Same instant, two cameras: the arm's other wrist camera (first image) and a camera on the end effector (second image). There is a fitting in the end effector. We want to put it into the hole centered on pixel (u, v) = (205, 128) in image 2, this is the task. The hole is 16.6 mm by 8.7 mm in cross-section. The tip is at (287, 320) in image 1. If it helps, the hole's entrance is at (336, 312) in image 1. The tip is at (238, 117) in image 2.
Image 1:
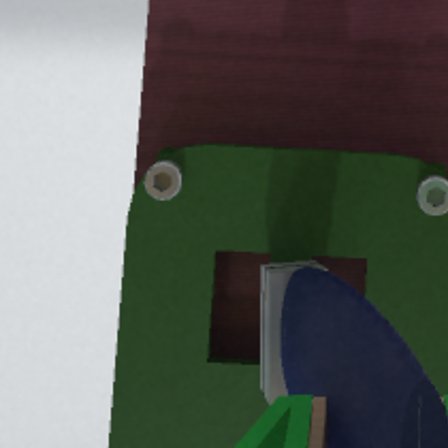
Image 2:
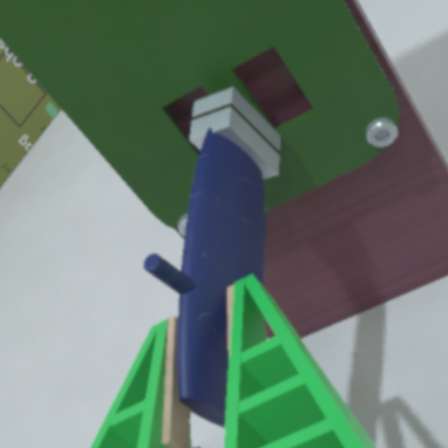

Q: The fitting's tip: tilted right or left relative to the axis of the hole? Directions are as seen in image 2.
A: Right
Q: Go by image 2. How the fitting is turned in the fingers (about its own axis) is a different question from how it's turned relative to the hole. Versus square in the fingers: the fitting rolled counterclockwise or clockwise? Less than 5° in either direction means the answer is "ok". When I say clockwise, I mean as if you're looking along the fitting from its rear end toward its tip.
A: ok
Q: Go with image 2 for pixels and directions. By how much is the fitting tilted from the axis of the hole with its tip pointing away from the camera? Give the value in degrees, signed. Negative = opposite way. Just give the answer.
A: -17
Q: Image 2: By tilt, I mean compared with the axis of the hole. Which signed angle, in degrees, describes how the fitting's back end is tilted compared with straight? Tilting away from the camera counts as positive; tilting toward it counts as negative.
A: +17°
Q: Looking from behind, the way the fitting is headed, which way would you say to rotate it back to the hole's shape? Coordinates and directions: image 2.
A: Clockwise.
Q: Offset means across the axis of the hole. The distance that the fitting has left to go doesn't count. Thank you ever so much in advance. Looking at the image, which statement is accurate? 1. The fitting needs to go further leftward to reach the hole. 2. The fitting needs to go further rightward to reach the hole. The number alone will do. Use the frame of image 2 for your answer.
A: 1
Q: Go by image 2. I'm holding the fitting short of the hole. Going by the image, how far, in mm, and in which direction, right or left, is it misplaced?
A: 6.4 mm, right
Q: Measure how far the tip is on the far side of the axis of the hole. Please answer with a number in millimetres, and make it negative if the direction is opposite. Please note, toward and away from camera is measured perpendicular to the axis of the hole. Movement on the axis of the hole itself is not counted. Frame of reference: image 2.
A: -3.5
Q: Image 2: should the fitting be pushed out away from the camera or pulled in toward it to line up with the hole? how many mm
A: pushed out away from the camera, 3.5 mm
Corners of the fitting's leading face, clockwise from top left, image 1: (261, 266), (312, 262), (313, 374), (260, 381)
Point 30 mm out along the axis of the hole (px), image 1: (327, 429)
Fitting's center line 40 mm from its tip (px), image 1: (364, 413)
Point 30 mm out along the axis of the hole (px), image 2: (212, 234)
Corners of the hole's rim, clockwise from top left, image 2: (161, 107), (201, 85), (247, 148), (208, 168)
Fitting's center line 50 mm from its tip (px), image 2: (215, 371)
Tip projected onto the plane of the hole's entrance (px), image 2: (237, 109)
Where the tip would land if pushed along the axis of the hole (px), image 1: (288, 312)
